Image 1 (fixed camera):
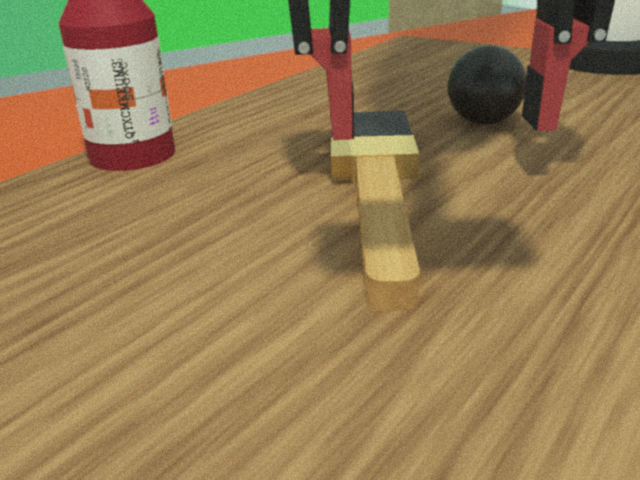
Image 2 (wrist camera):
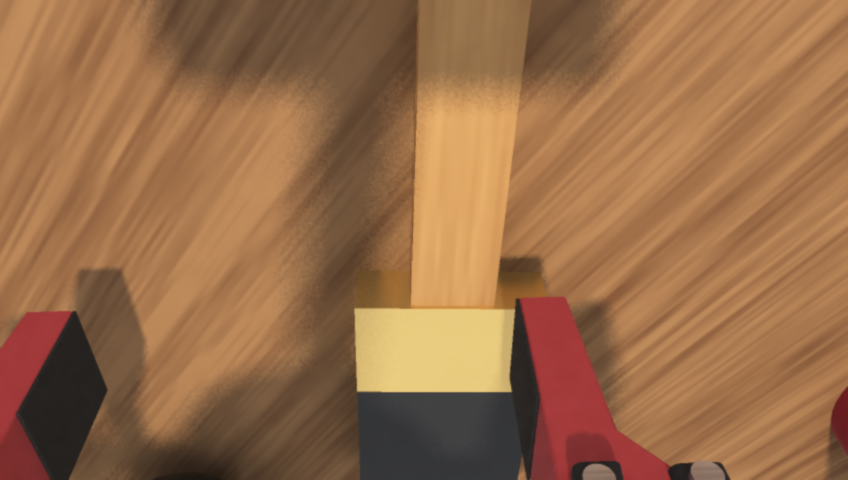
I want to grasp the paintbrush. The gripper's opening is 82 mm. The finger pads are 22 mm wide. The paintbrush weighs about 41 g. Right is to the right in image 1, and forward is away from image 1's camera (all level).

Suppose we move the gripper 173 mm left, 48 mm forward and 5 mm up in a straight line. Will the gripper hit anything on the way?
Yes.
